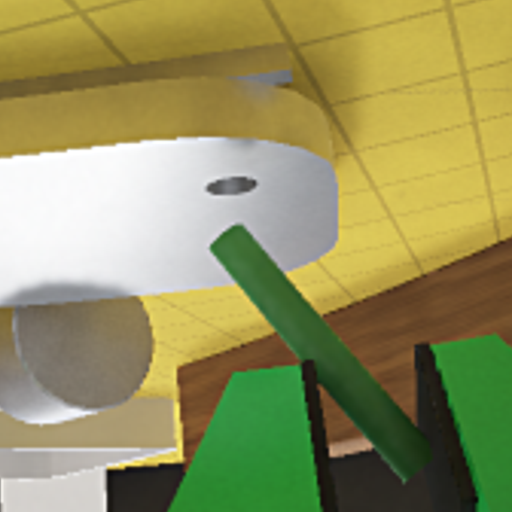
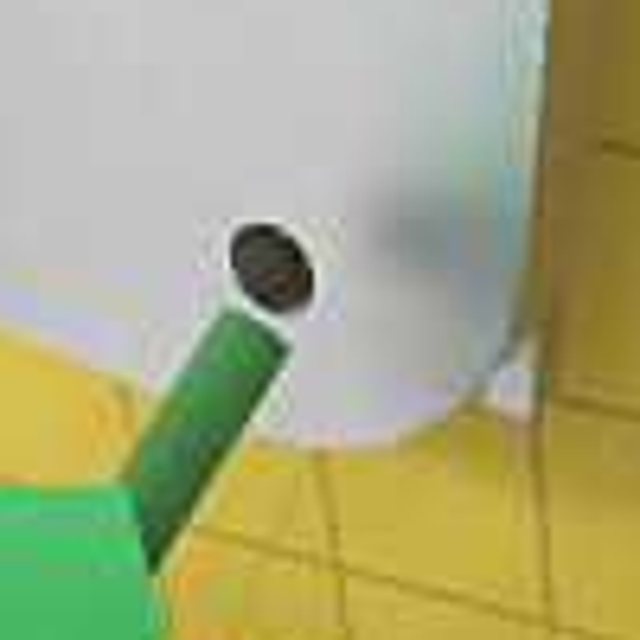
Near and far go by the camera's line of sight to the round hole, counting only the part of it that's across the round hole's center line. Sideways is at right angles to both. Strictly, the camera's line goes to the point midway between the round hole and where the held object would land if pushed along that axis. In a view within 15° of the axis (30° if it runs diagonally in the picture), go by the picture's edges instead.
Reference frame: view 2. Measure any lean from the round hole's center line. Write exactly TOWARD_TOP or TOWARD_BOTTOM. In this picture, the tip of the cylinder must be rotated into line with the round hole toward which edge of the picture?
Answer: TOWARD_BOTTOM
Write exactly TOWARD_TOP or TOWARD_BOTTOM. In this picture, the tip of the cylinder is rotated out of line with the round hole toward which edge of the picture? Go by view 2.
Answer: TOWARD_TOP
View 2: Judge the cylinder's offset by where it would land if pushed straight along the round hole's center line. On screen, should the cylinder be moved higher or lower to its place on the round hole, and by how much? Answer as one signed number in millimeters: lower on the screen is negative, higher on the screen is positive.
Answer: +2.2 mm
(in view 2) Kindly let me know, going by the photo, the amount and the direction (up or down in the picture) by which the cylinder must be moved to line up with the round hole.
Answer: Up, 2.2 mm
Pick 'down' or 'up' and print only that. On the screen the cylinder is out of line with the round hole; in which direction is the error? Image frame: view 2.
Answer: down
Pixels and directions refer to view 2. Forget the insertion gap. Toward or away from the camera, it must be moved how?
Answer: Away from the camera
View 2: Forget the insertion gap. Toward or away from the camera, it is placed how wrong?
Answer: Too much toward the camera
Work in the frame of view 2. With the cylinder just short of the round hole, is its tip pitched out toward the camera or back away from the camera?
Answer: Out toward the camera
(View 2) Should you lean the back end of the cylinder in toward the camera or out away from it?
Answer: toward
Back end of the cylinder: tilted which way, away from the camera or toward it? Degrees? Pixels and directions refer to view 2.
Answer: Away from the camera, 24.4°
